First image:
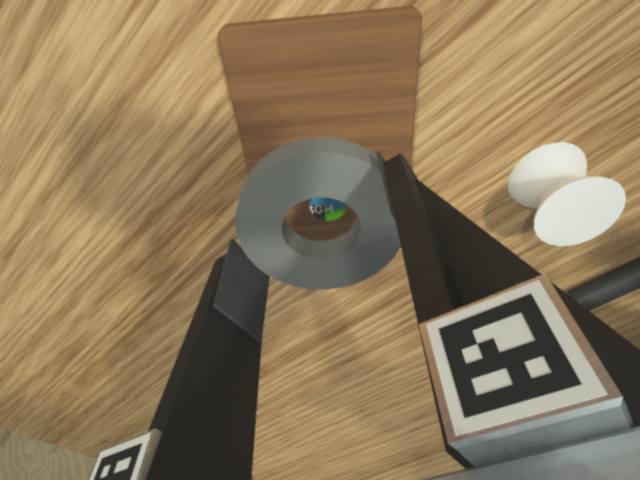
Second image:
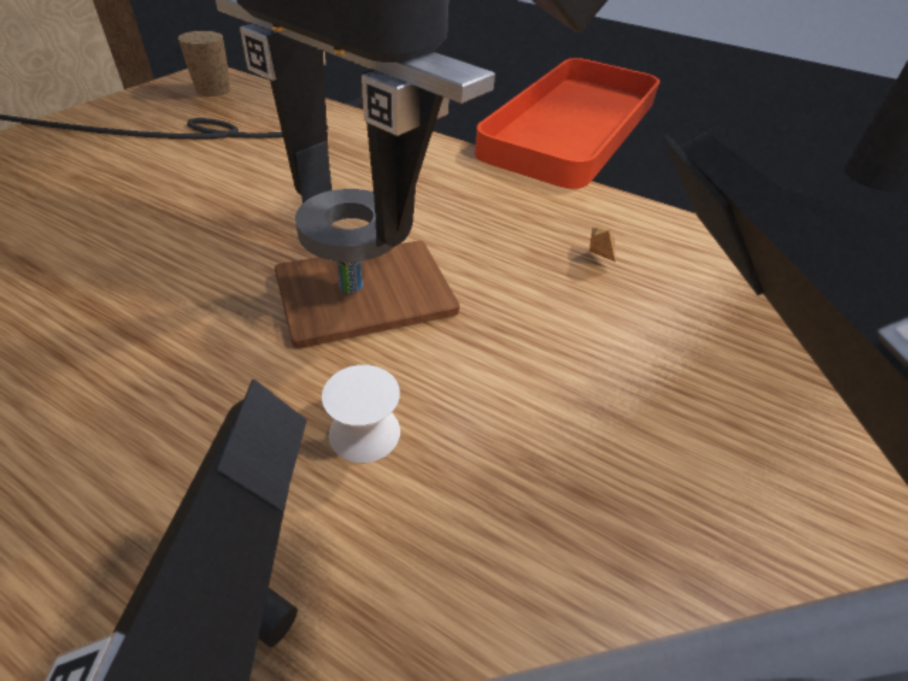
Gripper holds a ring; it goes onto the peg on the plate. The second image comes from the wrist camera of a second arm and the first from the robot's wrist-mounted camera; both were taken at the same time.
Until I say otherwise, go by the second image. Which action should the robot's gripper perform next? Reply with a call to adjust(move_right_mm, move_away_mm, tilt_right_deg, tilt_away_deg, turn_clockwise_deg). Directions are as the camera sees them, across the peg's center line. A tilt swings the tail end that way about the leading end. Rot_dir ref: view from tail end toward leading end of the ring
adjust(-2.2, -2.5, 0, 0, 0)
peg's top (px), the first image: (327, 206)
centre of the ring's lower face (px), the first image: (321, 212)
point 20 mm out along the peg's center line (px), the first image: (329, 245)
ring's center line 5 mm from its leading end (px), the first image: (321, 222)
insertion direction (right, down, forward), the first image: [0.00, -0.64, 0.77]
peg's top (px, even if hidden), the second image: (347, 246)
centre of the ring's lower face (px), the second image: (350, 231)
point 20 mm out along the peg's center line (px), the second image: (344, 211)
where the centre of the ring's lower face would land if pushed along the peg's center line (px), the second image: (351, 243)
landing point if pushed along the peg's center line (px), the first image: (320, 200)
